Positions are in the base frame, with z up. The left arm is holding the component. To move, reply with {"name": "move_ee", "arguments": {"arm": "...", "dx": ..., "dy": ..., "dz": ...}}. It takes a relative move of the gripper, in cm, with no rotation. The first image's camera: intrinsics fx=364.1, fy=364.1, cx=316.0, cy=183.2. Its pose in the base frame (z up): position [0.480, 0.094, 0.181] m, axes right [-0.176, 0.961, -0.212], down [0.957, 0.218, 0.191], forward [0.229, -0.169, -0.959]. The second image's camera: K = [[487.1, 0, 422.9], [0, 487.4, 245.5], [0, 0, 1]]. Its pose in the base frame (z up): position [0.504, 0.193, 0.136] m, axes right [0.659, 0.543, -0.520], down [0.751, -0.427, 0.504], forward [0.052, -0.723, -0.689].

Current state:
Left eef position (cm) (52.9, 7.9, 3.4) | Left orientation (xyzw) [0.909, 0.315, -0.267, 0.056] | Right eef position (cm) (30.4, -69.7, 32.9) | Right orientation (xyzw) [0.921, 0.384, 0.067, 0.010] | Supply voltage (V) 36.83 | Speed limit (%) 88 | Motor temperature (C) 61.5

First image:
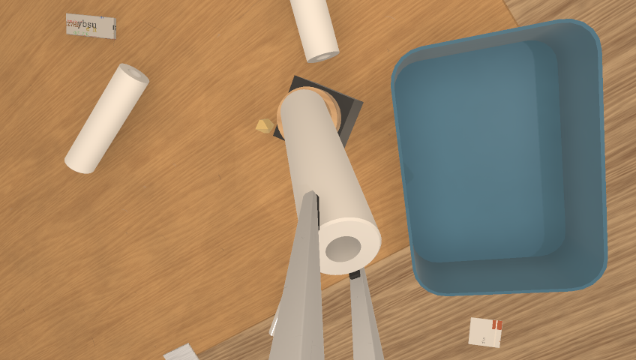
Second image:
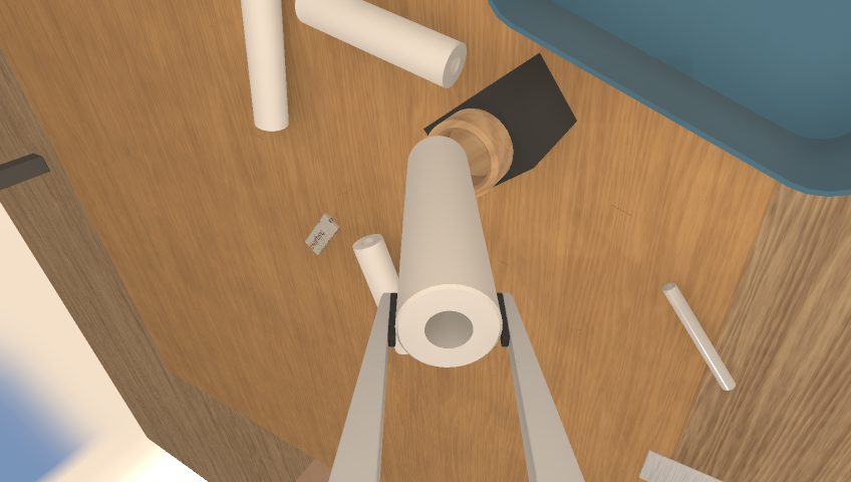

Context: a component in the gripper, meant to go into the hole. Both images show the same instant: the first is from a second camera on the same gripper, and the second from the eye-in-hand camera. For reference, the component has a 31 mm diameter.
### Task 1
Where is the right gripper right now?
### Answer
(30.4, -69.7, 32.9)
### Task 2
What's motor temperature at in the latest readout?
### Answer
61.5 C
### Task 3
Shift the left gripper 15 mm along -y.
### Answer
{"name": "move_ee", "arguments": {"arm": "left", "dx": 0.0, "dy": -1.5, "dz": 0.0}}
